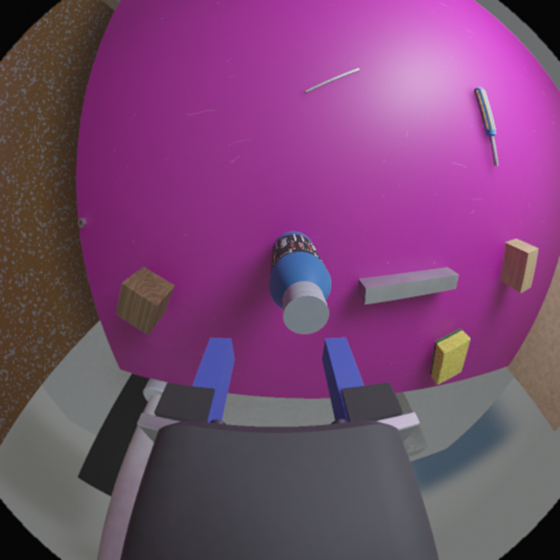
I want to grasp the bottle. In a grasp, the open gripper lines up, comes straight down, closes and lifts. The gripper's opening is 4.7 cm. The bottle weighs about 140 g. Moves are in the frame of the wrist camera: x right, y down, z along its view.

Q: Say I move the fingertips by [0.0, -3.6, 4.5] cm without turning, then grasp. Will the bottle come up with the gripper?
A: No

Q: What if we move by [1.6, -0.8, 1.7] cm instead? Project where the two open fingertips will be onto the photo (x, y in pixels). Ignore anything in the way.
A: [264, 327] and [343, 325]

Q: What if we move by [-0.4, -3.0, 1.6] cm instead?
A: [231, 289] and [312, 289]

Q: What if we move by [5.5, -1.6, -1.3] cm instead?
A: [345, 323] and [426, 318]

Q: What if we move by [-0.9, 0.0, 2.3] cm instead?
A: [226, 336] and [301, 337]

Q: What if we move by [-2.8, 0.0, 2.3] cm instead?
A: [198, 335] and [271, 337]

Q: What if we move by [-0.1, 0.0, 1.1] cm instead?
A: [235, 342] and [318, 342]

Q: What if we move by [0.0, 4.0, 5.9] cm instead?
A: [250, 372] and [307, 372]

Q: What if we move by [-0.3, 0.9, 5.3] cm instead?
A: [243, 338] and [305, 338]
